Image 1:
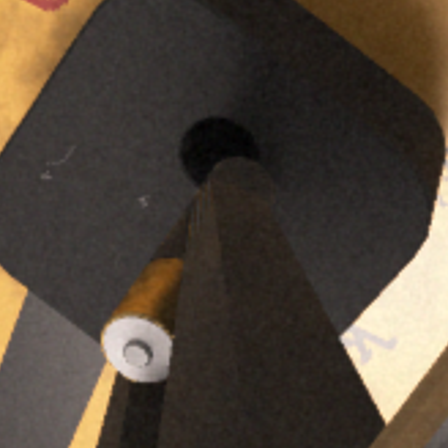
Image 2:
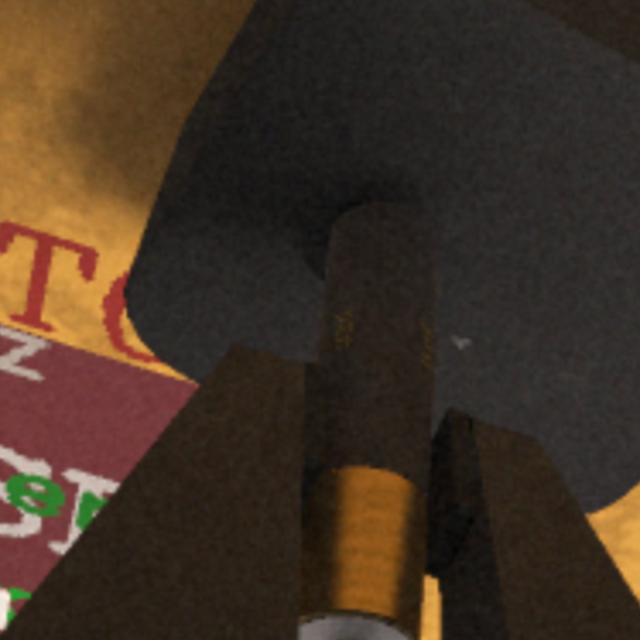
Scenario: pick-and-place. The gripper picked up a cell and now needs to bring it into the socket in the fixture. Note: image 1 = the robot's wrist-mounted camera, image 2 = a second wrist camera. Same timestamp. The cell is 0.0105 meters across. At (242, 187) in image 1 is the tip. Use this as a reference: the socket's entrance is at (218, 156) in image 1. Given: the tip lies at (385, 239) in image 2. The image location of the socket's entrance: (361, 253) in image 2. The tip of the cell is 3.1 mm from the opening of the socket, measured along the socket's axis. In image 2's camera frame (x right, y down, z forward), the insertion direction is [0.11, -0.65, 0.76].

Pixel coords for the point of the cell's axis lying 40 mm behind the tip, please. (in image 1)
(150, 332)
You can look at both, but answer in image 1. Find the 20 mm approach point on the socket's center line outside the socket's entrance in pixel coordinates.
(182, 210)
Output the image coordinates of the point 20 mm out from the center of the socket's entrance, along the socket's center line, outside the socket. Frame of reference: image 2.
(329, 404)
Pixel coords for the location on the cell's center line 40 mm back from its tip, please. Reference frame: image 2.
(354, 604)
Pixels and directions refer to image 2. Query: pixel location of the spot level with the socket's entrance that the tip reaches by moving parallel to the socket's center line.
(390, 218)
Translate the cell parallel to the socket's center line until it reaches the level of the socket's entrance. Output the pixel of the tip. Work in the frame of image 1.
(247, 179)
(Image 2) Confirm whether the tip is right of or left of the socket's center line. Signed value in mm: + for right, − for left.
2.1
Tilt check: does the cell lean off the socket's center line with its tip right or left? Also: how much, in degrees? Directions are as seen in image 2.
Left, 4.3 degrees
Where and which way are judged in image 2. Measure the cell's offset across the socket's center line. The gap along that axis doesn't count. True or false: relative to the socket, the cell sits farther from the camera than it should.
False
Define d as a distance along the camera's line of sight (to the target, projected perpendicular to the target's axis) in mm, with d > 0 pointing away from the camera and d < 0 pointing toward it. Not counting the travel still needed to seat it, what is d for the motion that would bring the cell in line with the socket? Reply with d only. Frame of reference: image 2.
5.2
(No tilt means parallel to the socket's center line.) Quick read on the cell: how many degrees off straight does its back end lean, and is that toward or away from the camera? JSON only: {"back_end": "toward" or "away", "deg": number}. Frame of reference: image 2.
{"back_end": "away", "deg": 1.9}
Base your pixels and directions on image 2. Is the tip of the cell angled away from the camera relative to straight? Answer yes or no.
no
